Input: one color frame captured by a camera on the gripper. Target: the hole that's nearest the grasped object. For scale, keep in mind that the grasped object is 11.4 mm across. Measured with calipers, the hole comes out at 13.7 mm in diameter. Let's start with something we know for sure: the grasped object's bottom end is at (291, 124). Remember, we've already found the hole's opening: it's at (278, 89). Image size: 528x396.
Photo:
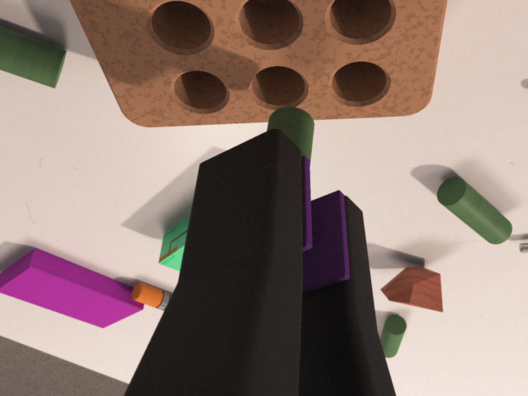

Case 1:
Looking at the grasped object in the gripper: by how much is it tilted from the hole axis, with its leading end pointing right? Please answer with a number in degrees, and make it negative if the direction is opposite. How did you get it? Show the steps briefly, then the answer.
Leading end at (291, 124)
10 mm back along its center line: (287, 153)
If it were straight, that would be at (290, 155)
The difference has a component of 3.4 px left
At about 4.23 px/mm, that's 3.4 / 4.23 = 0.8 mm
Its back end leans asin(0.8 / 10) = 5° that way, so its leading end points right
Answer: 5

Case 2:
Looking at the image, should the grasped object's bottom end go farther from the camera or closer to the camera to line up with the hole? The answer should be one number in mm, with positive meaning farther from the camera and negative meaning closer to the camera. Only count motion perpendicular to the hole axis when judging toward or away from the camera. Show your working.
Leading end at (291, 124), hole at (278, 89)
Gap along the axis ≈ 10.9 mm
Pushed straight in, it lands at (292, 93)
Its miss has a component of 3.3 px farther from the camera
Scale that way ≈ 2.83 px/mm
Offset = 3.3 / 2.83 = 1.2 mm
Answer: -1.2

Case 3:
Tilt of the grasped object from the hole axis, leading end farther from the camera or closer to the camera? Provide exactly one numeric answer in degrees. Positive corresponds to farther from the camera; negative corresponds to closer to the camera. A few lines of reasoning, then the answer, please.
Leading end at (291, 124)
10 mm back along its center line: (287, 153)
If it were straight, that would be at (290, 155)
The difference has a component of 1.7 px closer to the camera
At about 2.7 px/mm, that's 1.7 / 2.7 = 0.6 mm
Its back end leans asin(0.6 / 10) = 3° that way, so its leading end points farther from the camera
Answer: 3
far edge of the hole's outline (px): (277, 107)
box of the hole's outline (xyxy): [251, 68, 304, 107]
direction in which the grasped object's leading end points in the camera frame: [0.13, -0.77, 0.63]
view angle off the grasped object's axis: 44°
